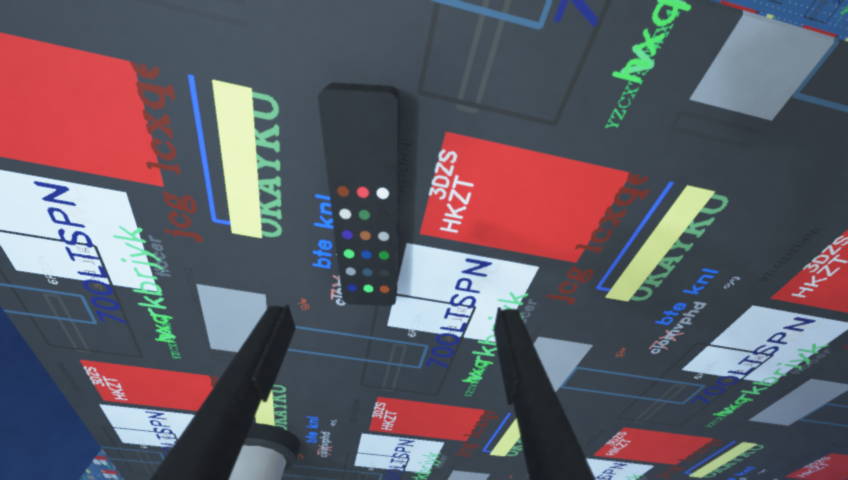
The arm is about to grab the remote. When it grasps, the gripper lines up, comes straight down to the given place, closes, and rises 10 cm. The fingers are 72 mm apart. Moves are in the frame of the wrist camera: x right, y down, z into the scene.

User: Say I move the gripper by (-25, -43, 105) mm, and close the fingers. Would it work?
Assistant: Yes.

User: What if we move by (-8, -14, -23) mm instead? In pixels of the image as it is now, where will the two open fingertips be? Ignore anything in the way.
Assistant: (232, 284) and (483, 286)

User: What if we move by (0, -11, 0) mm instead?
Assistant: (292, 286) and (495, 288)
